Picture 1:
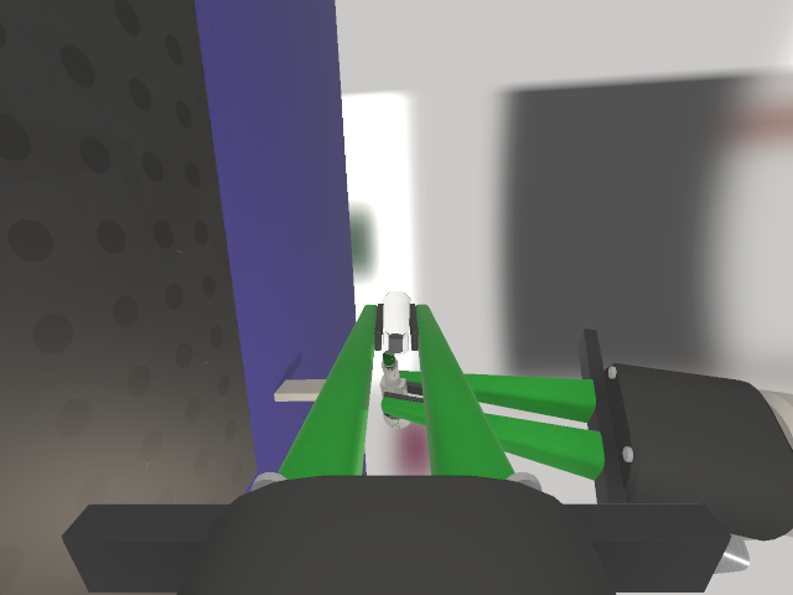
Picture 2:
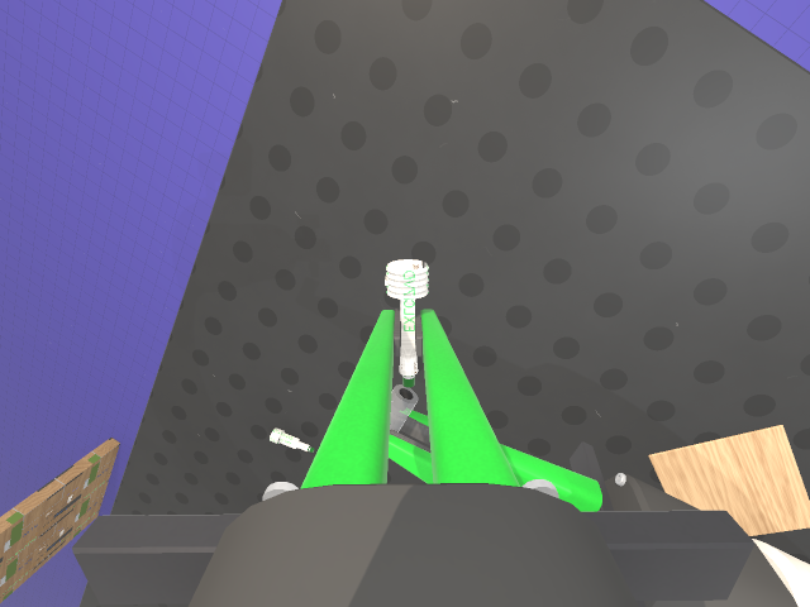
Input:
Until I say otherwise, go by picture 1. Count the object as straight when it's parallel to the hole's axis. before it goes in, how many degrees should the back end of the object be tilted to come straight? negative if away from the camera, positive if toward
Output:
+26°

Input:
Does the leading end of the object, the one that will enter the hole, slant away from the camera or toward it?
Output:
toward

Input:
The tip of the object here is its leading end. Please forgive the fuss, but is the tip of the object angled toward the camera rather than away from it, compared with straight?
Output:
Yes

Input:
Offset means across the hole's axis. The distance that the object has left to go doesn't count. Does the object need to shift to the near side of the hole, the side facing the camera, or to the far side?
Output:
near

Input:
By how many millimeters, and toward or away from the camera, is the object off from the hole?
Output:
1.0 mm away from the camera.

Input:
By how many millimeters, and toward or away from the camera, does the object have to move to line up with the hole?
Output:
1.0 mm toward the camera.

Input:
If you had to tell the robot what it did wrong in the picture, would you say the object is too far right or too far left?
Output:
I'd say it's too far left.

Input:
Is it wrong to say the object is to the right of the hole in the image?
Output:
Yes

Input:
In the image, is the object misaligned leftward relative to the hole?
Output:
Yes

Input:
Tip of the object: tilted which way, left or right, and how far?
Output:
6° to the left

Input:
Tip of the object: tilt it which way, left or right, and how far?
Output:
6° to the right

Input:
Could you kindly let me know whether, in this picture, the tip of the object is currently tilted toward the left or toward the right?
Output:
The tip is tilted toward the left.
